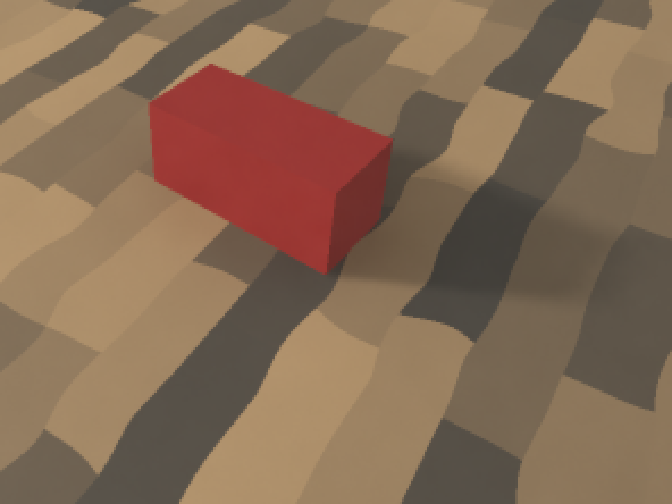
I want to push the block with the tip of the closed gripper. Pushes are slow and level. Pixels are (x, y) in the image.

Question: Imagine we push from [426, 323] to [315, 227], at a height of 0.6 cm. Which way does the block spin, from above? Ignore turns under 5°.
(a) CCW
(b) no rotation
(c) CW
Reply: b
